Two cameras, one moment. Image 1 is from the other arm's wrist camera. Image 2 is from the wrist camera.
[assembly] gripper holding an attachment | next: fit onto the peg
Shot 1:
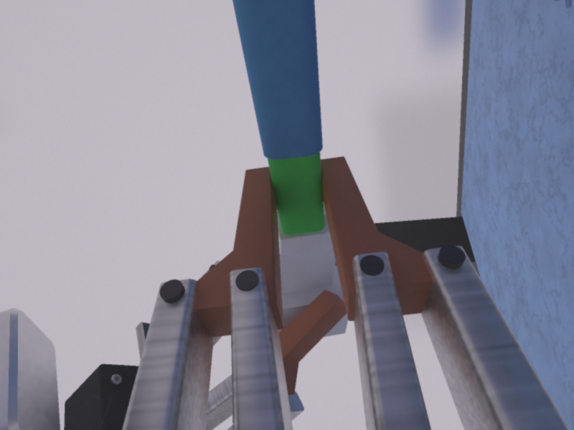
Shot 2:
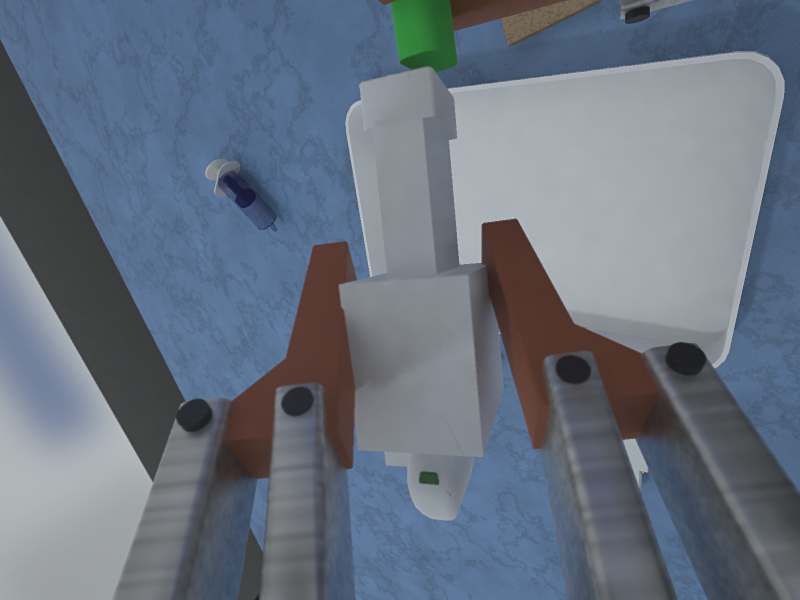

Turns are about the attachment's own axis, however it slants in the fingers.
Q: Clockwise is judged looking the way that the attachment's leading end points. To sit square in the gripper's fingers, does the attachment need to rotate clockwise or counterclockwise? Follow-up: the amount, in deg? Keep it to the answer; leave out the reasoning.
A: clockwise, 16°
